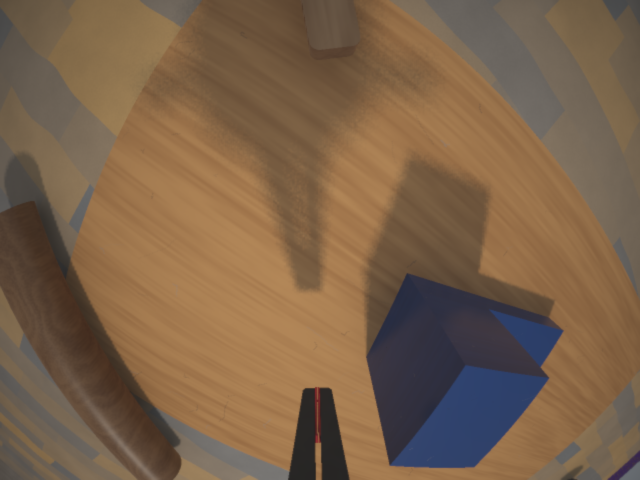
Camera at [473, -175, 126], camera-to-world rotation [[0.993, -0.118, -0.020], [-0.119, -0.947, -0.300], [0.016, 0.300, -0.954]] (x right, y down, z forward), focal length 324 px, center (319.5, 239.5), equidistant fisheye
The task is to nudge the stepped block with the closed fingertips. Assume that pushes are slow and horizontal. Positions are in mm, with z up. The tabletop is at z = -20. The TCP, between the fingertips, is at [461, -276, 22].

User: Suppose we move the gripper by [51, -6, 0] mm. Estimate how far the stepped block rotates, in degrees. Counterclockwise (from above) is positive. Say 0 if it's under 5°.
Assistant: 0

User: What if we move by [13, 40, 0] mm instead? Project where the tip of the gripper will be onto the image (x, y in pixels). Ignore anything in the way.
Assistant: [338, 309]

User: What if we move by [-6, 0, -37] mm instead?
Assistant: [306, 343]

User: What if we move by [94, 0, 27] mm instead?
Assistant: [544, 390]
